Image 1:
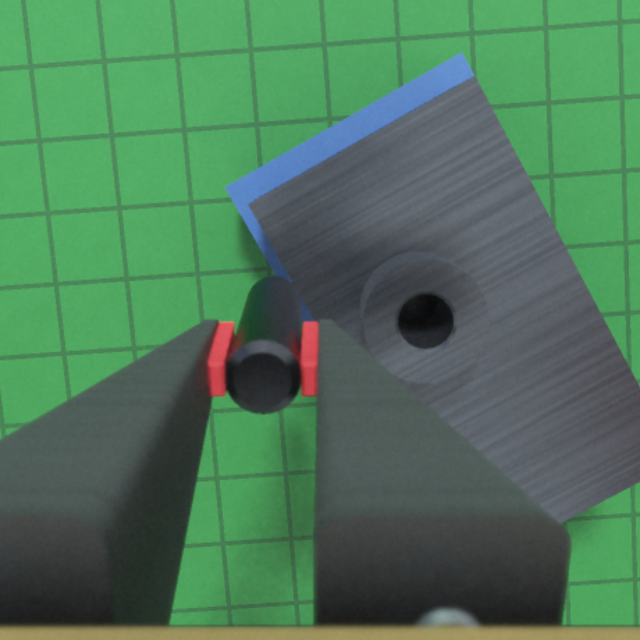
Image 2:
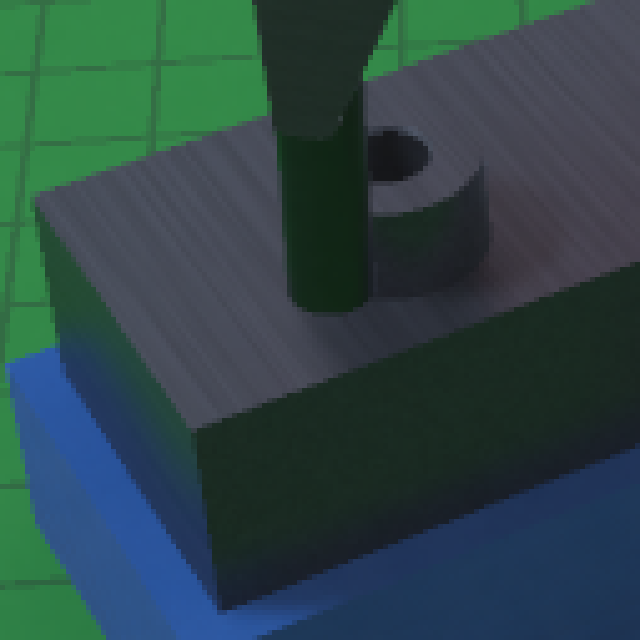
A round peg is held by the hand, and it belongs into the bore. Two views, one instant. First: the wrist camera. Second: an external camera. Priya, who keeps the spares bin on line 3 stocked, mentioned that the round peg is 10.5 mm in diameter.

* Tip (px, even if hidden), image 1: (274, 301)
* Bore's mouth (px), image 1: (426, 322)
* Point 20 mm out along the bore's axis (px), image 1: (441, 346)
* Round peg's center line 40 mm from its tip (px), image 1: (265, 361)
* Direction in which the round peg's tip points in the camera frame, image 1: [-0.03, -0.16, 0.99]
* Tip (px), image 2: (331, 296)
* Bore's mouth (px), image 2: (386, 154)
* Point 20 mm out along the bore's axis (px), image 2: (372, 24)
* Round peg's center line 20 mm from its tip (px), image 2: (323, 160)
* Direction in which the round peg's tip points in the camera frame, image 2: [0.00, 0.82, 0.58]
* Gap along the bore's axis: 1 mm
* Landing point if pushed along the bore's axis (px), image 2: (333, 305)
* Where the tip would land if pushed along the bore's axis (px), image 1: (274, 300)
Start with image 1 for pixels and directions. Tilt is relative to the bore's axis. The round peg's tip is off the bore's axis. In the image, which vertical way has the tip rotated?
Up
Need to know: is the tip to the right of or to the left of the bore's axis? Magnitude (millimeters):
Left, 30 mm
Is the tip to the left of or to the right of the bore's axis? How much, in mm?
Left, 30 mm
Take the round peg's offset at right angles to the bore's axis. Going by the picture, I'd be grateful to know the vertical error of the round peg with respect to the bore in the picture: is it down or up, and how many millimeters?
Up, 4 mm
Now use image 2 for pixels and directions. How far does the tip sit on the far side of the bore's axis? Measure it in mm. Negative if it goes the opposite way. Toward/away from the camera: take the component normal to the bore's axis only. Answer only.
-29
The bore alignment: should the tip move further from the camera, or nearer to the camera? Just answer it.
Further
